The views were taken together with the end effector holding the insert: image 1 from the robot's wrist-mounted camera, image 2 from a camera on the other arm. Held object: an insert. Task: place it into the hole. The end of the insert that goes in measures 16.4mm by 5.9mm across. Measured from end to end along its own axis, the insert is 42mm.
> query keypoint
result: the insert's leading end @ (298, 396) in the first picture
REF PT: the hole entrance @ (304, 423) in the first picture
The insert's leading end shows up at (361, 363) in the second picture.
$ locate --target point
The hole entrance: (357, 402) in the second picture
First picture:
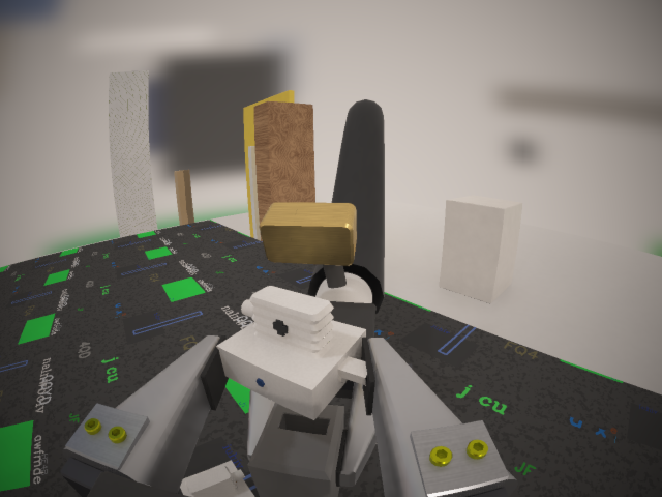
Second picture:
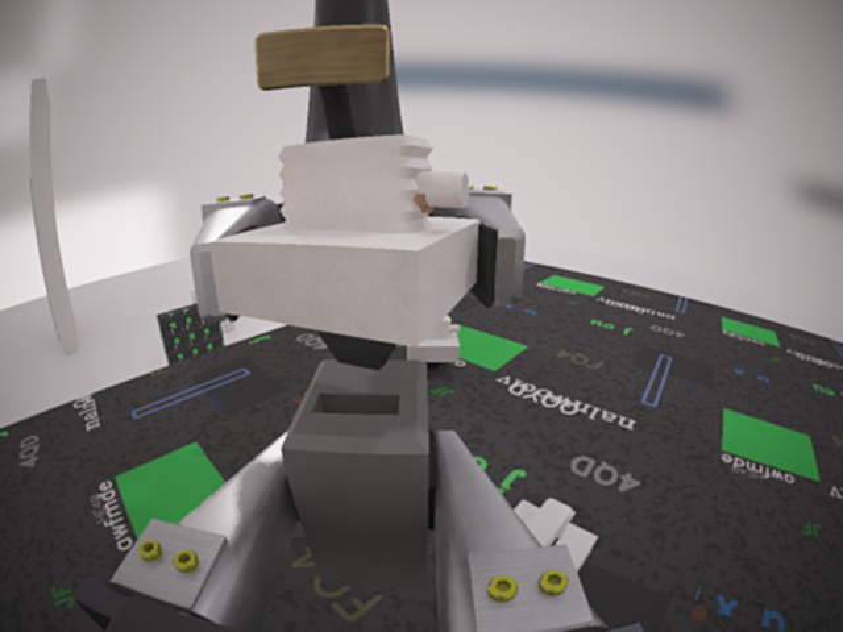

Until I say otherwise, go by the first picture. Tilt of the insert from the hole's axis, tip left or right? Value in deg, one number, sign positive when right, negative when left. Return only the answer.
0

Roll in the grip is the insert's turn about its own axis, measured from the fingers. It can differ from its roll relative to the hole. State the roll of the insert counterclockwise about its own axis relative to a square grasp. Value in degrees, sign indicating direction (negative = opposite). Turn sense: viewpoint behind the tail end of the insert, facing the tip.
-30

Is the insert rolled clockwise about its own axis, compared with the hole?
Yes

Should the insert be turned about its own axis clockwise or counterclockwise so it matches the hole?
Counterclockwise

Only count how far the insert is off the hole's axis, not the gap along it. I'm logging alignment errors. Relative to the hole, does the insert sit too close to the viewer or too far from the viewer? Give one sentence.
It sits too far from the viewer.

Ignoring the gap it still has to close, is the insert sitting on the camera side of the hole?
No
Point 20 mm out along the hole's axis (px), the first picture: (300, 388)
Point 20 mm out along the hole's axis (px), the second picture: (350, 318)
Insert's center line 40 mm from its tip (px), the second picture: (352, 153)
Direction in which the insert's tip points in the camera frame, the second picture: [0.00, 0.93, 0.36]
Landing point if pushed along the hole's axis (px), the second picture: (365, 411)
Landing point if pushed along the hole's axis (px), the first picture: (300, 416)

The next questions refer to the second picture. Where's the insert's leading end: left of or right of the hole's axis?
Right

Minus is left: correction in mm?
-1.7 mm
